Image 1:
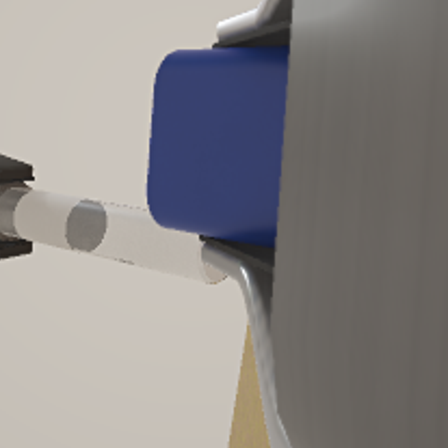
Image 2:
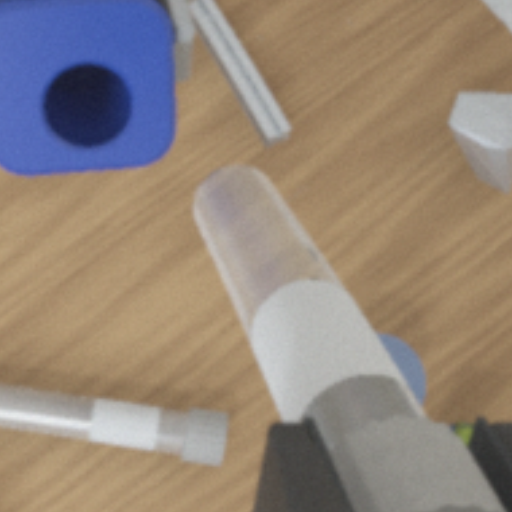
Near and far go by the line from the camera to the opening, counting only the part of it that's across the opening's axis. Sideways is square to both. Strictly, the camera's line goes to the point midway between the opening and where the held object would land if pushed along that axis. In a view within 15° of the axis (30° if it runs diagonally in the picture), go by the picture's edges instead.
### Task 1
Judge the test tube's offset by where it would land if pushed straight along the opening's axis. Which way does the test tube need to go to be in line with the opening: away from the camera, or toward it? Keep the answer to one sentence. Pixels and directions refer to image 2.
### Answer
It needs to go toward the camera.
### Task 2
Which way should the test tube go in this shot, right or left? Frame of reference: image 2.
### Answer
It should go left.
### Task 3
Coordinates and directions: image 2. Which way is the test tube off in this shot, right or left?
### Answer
It's off to the right.
